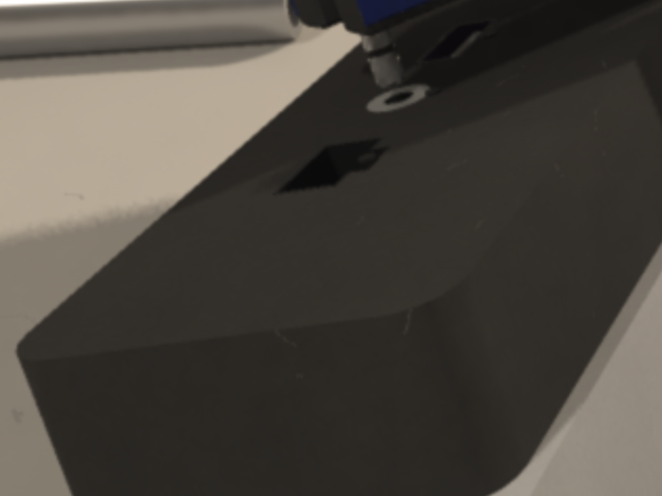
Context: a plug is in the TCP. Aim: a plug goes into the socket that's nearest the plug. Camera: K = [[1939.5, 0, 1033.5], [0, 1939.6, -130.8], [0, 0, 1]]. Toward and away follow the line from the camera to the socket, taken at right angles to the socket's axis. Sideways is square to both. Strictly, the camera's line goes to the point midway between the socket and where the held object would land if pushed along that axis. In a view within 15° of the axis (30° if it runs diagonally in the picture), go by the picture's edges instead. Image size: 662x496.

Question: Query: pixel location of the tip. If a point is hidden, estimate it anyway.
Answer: [392, 83]
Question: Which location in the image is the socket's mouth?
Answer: [398, 98]
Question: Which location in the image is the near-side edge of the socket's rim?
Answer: [400, 102]
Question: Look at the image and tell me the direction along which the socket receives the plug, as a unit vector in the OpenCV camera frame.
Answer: [0.20, 0.94, 0.27]
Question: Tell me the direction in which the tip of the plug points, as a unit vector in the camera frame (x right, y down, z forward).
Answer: [0.25, 0.94, 0.22]
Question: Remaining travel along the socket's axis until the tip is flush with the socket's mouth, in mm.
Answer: 1.8 mm
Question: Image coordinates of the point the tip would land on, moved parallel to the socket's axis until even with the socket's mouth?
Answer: [396, 97]
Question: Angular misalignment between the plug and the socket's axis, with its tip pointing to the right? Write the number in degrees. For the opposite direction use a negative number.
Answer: 2
